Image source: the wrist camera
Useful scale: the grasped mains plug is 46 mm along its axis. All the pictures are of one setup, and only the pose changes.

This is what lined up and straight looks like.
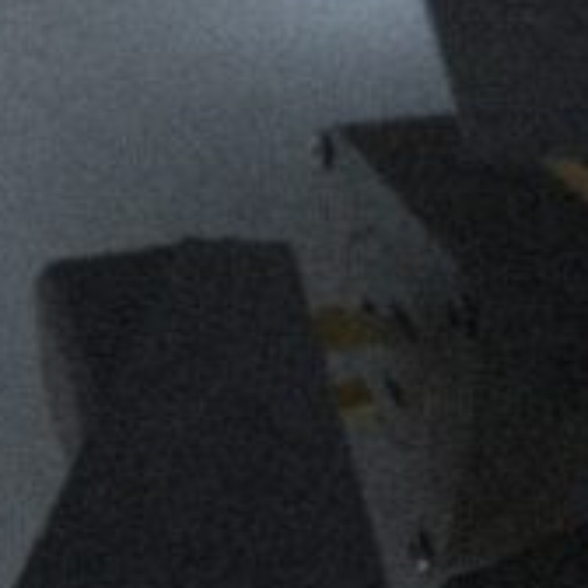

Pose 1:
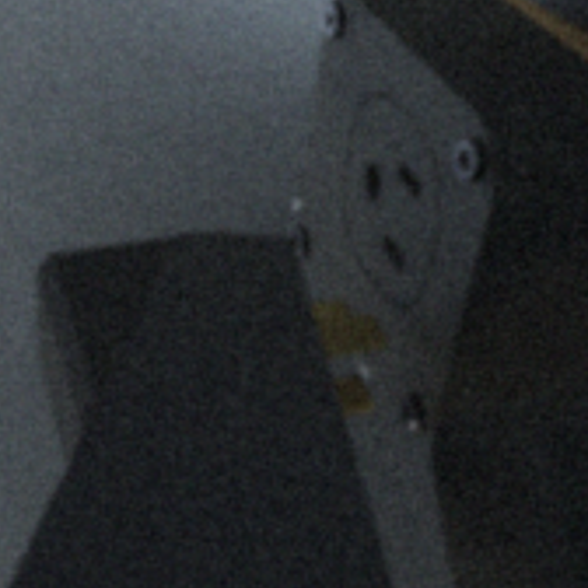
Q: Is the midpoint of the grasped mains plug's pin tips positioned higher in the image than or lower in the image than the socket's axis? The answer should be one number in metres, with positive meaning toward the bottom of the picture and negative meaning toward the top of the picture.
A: +0.0206
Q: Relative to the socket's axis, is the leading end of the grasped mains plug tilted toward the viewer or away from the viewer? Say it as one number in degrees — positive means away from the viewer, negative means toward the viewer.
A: -1
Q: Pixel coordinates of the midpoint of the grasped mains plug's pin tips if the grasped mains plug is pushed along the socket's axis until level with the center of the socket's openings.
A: (400, 334)
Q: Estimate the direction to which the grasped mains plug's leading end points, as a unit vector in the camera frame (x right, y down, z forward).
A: [0.94, -0.14, 0.32]

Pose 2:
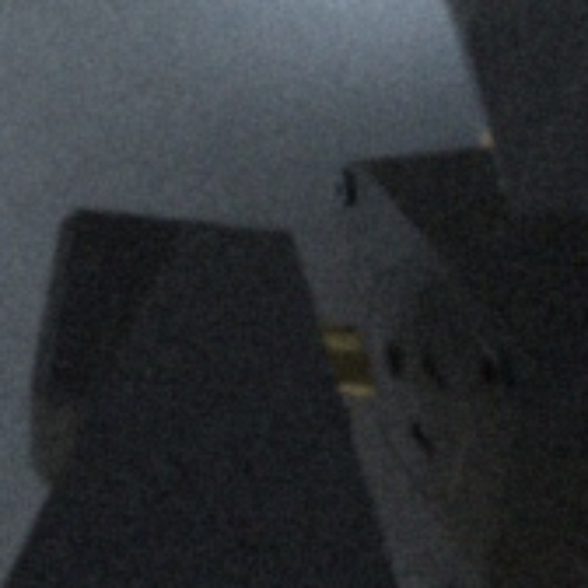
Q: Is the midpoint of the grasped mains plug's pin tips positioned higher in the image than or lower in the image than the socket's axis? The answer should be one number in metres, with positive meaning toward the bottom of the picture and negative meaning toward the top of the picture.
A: -0.0030
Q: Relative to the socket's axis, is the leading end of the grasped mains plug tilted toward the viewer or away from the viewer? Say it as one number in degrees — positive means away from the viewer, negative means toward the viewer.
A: -10
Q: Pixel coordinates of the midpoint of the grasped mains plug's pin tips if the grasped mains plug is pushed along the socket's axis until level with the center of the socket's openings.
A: (398, 365)
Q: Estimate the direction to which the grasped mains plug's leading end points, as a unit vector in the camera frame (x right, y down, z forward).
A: [0.99, 0.11, 0.12]

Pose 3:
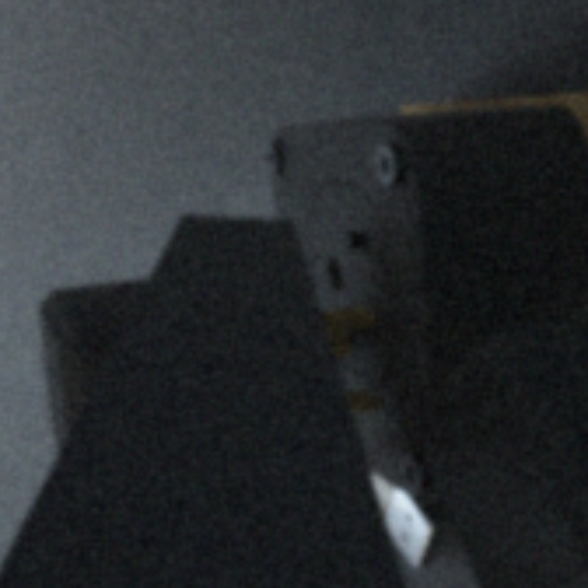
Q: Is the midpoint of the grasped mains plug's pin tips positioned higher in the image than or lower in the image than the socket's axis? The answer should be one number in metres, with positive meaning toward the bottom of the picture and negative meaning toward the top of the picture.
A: +0.0108
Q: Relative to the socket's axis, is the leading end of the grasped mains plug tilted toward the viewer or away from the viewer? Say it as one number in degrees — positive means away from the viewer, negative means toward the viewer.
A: -2
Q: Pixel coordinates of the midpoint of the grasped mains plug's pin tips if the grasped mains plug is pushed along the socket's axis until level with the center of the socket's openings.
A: (363, 348)
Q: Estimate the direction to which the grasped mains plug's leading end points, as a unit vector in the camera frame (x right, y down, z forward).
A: [0.96, -0.12, 0.27]

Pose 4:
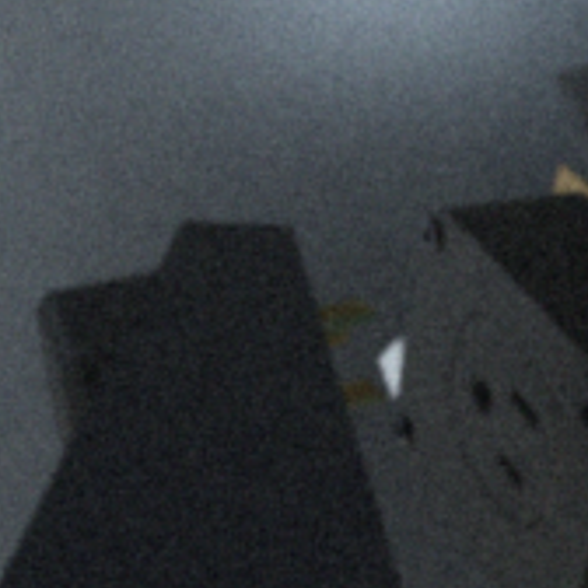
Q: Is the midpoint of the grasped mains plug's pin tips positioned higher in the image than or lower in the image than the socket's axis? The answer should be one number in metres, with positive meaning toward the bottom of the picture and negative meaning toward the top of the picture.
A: -0.0161
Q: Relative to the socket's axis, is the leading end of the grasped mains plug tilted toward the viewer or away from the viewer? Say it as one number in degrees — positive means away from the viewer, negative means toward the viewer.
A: -3
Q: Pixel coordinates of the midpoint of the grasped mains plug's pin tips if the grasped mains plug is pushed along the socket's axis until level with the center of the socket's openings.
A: (486, 316)
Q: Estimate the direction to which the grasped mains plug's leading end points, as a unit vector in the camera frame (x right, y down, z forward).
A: [0.94, -0.19, 0.27]

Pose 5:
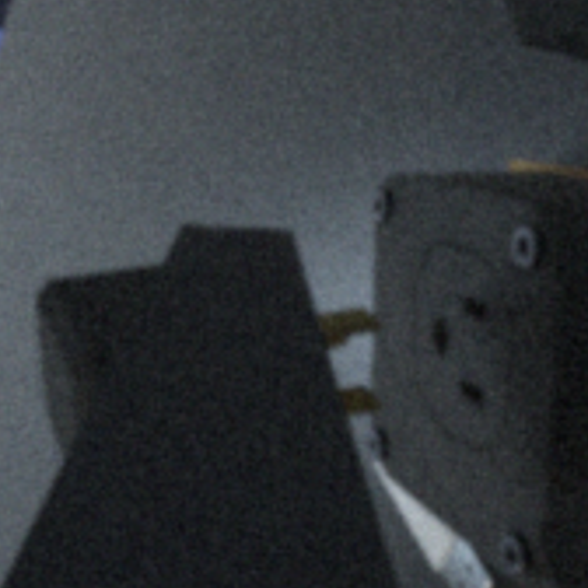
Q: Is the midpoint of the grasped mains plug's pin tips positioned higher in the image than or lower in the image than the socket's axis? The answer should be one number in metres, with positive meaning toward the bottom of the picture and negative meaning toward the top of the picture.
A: -0.0010
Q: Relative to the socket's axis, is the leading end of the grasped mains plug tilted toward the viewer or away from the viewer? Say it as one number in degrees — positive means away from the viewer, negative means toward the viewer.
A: 0
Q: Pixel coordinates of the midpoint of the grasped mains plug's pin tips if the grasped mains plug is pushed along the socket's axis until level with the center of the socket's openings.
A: (441, 338)
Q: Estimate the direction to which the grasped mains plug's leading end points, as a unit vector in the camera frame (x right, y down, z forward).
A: [0.94, -0.14, 0.32]

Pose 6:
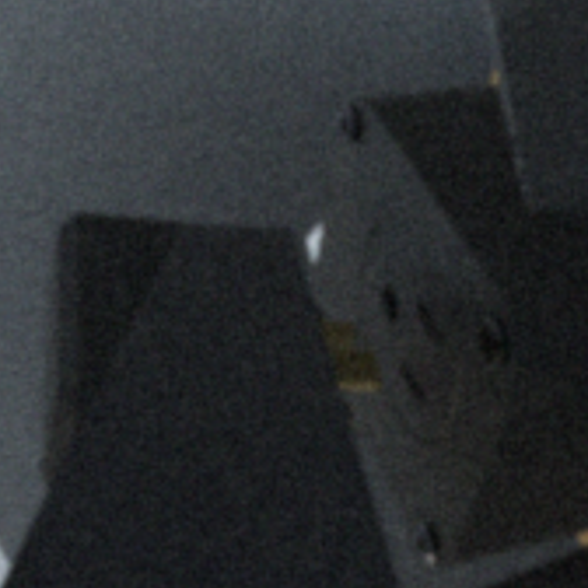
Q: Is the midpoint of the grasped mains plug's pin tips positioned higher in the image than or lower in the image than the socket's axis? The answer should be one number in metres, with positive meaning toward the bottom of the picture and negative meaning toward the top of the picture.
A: +0.0046
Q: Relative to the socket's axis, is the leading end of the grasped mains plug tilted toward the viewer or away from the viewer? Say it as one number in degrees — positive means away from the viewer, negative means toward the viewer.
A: -2
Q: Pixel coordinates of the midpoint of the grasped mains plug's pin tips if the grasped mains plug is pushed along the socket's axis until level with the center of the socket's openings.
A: (398, 361)
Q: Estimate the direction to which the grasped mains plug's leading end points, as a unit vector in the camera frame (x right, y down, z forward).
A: [0.96, 0.08, 0.27]

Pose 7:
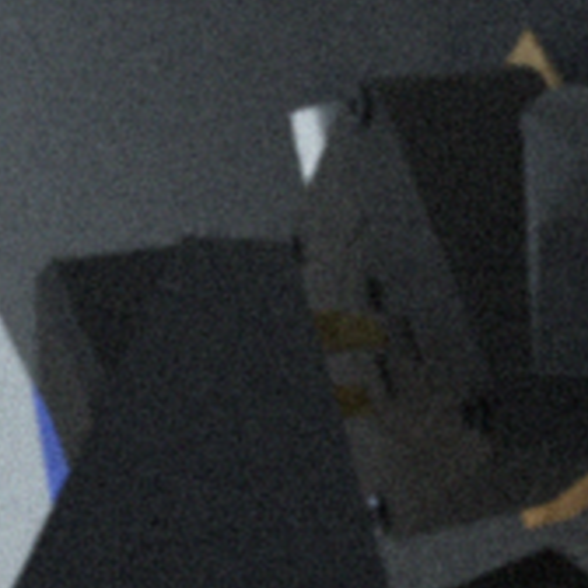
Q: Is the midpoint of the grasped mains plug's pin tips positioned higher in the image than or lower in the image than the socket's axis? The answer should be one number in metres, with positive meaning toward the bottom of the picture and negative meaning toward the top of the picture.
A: +0.0016
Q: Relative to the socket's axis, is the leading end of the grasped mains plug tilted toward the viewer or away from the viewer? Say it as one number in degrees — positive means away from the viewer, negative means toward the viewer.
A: +3
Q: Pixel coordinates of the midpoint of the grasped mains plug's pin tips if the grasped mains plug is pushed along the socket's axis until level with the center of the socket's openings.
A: (373, 341)
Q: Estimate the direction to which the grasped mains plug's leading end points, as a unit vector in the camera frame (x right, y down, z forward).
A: [0.92, -0.12, 0.37]
